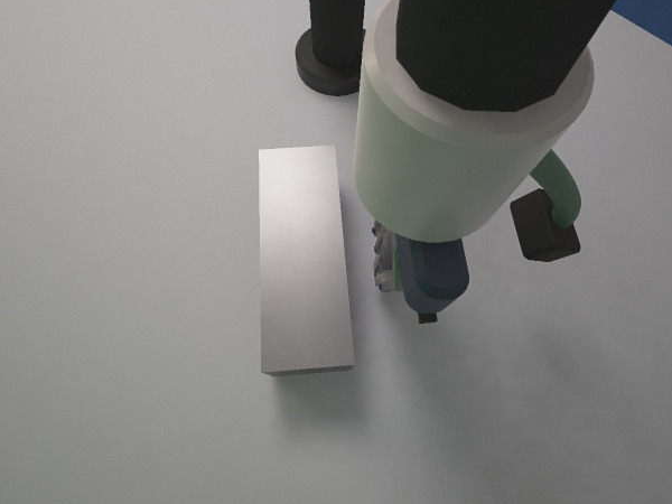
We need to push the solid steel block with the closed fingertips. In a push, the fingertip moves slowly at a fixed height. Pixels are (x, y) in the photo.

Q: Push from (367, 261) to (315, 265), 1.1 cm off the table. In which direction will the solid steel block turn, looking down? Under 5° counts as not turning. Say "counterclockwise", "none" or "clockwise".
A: none
